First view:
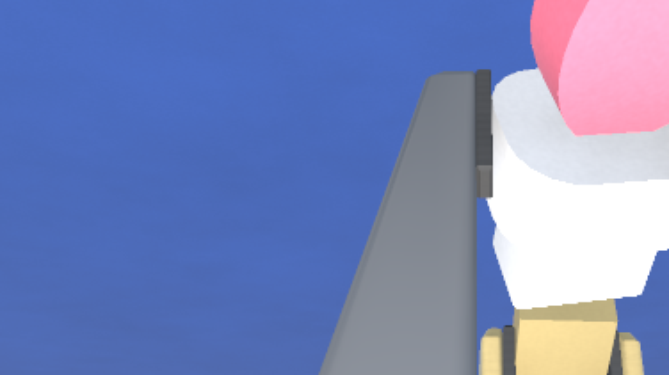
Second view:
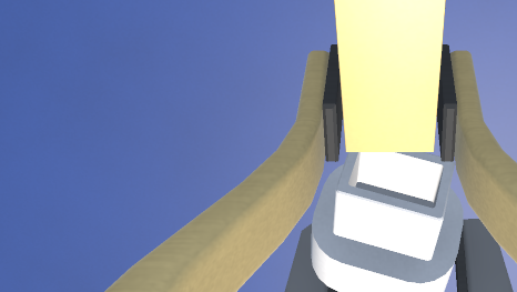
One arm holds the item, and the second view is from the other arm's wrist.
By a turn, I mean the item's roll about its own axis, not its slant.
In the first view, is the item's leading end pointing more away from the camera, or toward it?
away
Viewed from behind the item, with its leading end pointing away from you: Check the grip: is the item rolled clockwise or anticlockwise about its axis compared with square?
anticlockwise
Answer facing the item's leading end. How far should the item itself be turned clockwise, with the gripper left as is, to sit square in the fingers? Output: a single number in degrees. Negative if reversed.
-14
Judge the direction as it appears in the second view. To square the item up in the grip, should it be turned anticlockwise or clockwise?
anticlockwise
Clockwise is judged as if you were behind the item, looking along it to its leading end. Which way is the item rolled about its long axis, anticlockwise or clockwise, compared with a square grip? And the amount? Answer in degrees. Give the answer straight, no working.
14 degrees anticlockwise
